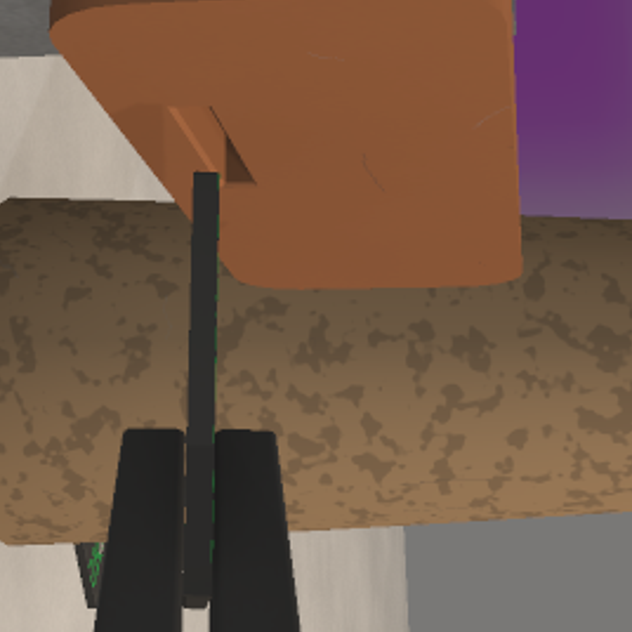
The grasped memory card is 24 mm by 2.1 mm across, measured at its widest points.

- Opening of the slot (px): [216, 150]
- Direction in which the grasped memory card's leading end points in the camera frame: [0.02, -0.95, 0.32]
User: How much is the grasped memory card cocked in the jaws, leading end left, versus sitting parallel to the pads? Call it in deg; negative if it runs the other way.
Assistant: 0
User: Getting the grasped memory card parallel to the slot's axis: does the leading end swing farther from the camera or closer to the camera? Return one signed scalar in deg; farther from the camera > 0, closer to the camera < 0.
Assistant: 0
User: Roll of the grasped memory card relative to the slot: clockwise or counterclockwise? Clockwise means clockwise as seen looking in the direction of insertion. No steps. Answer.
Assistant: Clockwise
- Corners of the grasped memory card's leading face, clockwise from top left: [193, 170], [220, 171], [214, 243], [191, 243]
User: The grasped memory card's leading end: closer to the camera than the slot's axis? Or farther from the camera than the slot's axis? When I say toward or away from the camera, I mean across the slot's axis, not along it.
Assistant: Closer
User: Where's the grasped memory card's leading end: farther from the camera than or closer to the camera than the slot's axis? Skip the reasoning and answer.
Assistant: Closer
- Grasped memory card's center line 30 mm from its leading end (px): [196, 577]
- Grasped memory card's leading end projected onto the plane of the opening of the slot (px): [206, 124]
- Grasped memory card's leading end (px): [204, 209]
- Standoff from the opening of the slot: 7.6 mm
